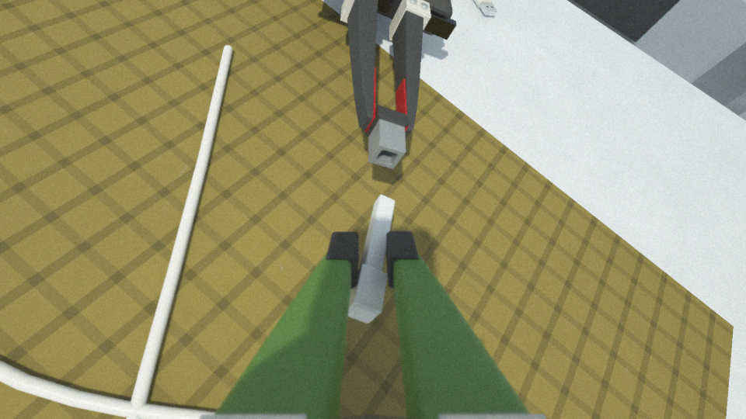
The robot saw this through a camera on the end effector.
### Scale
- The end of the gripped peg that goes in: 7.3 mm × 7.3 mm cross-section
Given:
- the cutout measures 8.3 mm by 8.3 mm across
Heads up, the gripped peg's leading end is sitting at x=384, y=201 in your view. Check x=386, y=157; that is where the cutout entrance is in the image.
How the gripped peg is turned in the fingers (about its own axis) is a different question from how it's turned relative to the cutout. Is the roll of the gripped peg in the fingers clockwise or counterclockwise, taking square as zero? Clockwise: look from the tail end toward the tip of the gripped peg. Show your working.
Across its tip, its midline runs from x=378, y=198 to x=391, y=204
Square in the fingers, that would run from x=377, y=200 to x=391, y=202
So it's rolled about 25° clockwise
Answer: Clockwise
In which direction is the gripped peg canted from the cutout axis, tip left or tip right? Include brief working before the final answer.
Tip at x=384, y=201
50 mm back along its center line: x=363, y=302
If it were straight, that would be at x=385, y=313
The difference has a component of 20.7 px left
At about 2.79 px/mm, that's 20.7 / 2.79 = 7.4 mm
Its tail end leans asin(7.4 / 50) = 9° that way, so its tip points right
Answer: Right
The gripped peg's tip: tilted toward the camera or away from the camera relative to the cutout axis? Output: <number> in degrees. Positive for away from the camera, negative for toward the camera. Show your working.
If it were straight, the gripped peg would be seen about 55° from end-on
It's seen about 46° from end-on
Its tail end leans 55 - 46 = 9° toward the camera, so its tip points away from the camera
Answer: 9
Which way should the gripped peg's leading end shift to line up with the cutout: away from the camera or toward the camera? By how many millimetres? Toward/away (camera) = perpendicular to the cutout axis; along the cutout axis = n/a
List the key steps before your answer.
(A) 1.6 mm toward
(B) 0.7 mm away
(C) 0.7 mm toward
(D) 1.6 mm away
Tip at x=384, y=201, cutout at x=386, y=157
Gap along the axis ≈ 23.9 mm
Pushed straight in, it lands at x=384, y=159
Its miss has a component of 2.2 px away from the camera
Scale that way ≈ 1.41 px/mm
Offset = 2.2 / 1.41 = 1.6 mm
Answer: A
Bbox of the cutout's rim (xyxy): [374, 149, 398, 165]
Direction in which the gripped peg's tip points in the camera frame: [0.17, -0.72, 0.67]
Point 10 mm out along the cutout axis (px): x=386, y=174
